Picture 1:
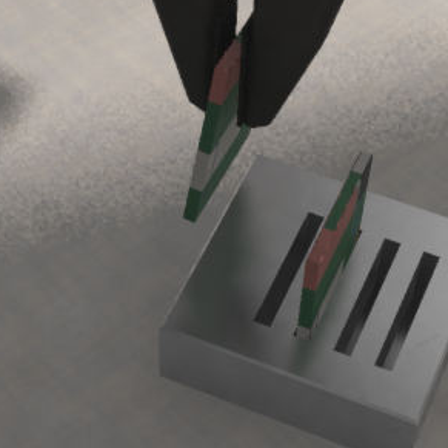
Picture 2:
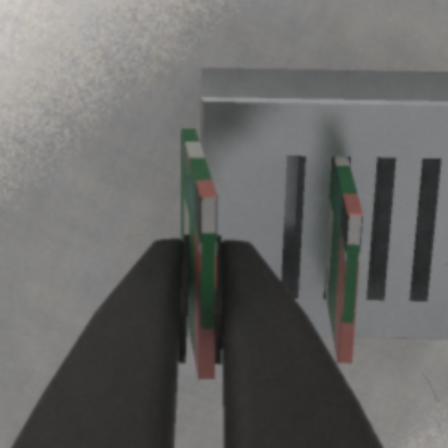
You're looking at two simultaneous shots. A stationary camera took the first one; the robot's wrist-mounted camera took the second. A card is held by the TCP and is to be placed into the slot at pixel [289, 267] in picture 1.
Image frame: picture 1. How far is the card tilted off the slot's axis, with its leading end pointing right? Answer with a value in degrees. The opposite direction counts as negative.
-7

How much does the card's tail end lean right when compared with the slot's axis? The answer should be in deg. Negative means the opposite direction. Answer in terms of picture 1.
7

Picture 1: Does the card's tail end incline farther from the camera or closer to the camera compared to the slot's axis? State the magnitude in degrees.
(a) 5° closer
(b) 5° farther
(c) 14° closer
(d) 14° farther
b

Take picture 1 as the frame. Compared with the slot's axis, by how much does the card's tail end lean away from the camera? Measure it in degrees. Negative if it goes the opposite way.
5

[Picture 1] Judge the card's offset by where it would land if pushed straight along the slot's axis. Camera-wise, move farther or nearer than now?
Nearer

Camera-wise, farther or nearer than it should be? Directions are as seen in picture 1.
Farther

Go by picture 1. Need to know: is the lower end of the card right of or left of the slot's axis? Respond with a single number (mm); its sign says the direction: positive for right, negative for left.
-13

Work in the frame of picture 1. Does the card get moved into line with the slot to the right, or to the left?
right

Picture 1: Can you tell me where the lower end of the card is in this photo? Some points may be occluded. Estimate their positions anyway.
(216, 176)

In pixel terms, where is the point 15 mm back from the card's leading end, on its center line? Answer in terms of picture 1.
(232, 108)

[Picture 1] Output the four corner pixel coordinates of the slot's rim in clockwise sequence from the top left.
(308, 211), (324, 217), (269, 327), (253, 321)

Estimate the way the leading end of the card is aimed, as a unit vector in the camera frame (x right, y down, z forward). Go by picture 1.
[-0.15, 0.64, 0.75]

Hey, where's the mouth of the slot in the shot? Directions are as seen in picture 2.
(292, 228)

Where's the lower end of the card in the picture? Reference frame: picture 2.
(187, 206)

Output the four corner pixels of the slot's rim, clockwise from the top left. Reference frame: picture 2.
(286, 155), (306, 155), (298, 298), (280, 298)

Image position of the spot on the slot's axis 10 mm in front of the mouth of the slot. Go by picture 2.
(297, 259)

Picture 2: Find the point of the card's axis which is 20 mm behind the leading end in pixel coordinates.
(199, 255)

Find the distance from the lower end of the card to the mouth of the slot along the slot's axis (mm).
8

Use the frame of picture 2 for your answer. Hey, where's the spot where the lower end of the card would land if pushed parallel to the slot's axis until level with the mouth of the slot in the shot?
(188, 185)

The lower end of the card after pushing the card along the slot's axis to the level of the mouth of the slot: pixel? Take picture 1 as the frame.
(215, 205)

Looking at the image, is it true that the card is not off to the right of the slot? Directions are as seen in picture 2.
Yes

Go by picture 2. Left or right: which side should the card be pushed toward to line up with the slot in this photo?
right
